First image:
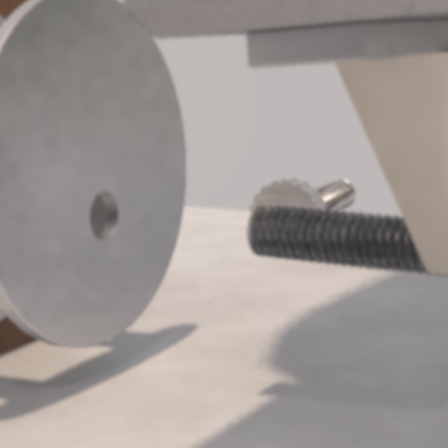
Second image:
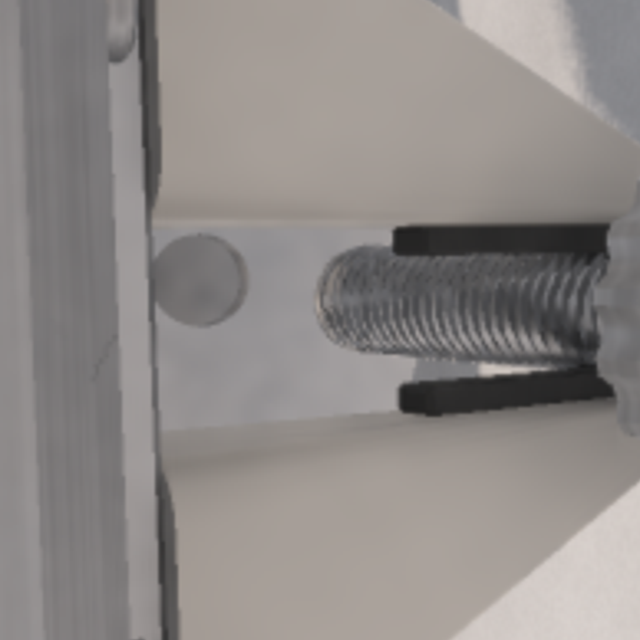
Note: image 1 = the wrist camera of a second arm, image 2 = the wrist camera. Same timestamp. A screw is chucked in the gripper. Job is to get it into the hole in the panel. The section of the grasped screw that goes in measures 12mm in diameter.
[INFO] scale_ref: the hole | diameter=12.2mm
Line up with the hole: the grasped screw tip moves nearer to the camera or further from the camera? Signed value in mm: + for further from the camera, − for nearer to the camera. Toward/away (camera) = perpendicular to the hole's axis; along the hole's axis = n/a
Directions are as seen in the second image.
-2.0
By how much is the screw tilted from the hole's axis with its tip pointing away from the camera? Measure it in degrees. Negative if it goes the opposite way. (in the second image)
-4
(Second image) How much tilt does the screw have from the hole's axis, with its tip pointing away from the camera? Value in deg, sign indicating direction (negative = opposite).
-4
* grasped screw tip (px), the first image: (258,229)
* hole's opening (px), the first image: (104,216)
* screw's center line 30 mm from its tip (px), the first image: (385,242)
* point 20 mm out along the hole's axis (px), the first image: (173,217)
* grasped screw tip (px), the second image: (364,298)
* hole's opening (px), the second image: (200,280)
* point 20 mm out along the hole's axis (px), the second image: (260,279)
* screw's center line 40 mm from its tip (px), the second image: (592,307)
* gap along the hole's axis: 43.8 mm
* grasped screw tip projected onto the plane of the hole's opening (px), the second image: (216,297)
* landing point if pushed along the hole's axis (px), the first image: (99,225)
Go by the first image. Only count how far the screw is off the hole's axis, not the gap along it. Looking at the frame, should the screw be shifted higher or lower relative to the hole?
Higher
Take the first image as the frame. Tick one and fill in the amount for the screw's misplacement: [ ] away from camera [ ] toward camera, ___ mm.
Toward camera, 2.0 mm
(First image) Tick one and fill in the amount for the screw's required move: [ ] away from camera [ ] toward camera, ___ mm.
Away from camera, 2.0 mm
